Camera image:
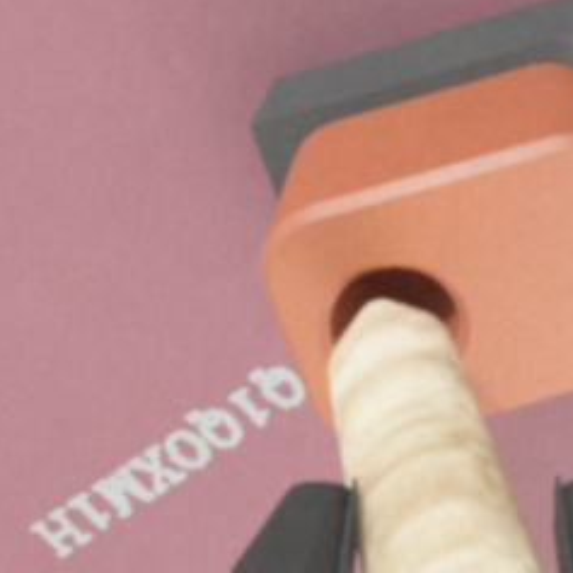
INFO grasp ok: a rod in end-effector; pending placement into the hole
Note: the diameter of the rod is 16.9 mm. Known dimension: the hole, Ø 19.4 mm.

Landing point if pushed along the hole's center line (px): [380, 307]
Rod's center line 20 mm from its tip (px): [407, 417]
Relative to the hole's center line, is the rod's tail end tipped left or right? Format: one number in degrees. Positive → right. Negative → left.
13
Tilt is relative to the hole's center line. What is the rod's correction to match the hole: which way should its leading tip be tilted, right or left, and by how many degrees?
Right, 13 degrees
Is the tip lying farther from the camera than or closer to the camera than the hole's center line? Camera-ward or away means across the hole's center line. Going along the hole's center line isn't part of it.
Closer
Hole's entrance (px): [394, 330]
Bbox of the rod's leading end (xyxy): [358, 300, 399, 337]
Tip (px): [379, 318]
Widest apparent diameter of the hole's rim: 131 px
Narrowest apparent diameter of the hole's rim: 114 px
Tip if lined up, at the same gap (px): [393, 342]
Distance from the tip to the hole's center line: 4 mm
